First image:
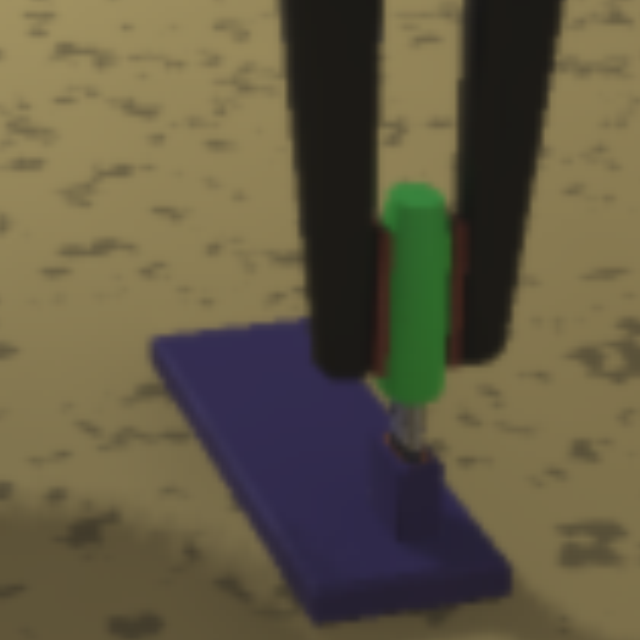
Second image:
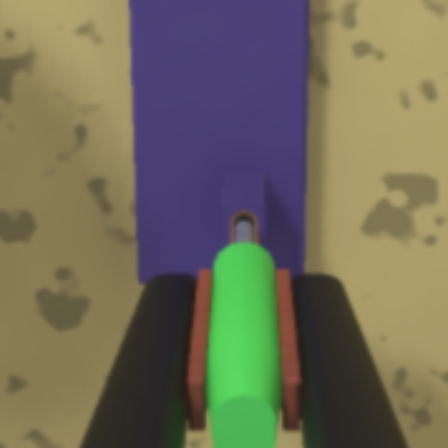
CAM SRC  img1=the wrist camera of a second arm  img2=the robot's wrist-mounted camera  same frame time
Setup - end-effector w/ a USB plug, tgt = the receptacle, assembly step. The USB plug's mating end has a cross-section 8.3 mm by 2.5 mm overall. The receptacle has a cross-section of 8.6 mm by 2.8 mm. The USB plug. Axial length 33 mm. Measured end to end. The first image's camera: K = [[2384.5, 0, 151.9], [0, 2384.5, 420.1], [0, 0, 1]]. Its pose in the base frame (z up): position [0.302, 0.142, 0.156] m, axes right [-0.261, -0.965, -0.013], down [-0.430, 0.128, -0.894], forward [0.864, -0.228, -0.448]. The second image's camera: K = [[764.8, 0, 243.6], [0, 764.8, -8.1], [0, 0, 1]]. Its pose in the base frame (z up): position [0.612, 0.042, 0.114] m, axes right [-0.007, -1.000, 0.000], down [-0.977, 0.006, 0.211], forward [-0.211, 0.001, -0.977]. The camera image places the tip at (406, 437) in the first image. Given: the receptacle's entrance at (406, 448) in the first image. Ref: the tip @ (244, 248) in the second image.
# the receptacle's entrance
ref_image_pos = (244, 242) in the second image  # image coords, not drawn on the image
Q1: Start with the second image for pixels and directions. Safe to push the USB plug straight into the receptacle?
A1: Yes. It's lined up and straight, so push it straight in.
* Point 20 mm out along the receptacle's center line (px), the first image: (411, 304)
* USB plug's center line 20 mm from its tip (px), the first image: (412, 293)
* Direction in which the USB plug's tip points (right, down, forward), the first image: [0.01, 0.89, 0.45]
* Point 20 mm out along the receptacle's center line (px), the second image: (244, 334)
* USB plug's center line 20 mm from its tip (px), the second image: (244, 343)
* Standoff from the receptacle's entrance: 1.5 mm
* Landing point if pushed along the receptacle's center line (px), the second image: (244, 242)
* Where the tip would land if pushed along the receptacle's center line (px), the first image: (406, 448)
